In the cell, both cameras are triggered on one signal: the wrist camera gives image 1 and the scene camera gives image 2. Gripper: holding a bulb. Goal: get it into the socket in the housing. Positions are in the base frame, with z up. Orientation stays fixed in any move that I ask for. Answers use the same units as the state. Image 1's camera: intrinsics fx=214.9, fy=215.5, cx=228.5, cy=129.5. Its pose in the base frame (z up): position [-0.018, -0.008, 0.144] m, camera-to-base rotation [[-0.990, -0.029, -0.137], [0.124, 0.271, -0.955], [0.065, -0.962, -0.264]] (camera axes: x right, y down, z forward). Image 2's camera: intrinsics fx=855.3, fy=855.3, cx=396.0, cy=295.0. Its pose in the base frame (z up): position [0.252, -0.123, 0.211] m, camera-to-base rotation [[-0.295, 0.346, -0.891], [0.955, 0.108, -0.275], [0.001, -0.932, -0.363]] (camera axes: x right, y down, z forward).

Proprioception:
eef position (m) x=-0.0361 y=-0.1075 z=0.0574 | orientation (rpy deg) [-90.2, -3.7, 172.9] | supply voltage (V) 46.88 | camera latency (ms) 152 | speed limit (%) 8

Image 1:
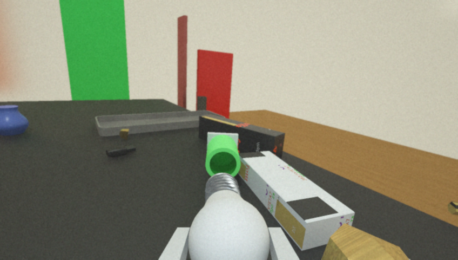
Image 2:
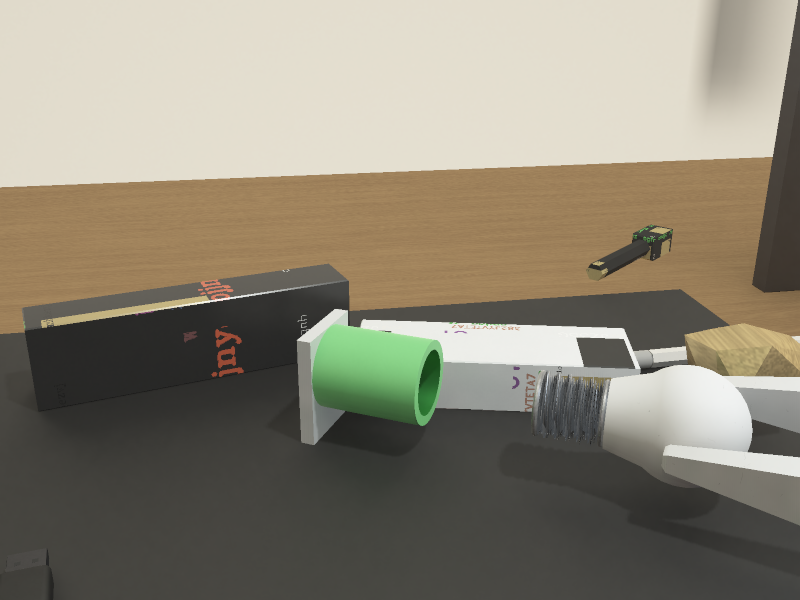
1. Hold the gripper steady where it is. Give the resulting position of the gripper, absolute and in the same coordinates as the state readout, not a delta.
x=-0.0361 y=-0.1075 z=0.0574
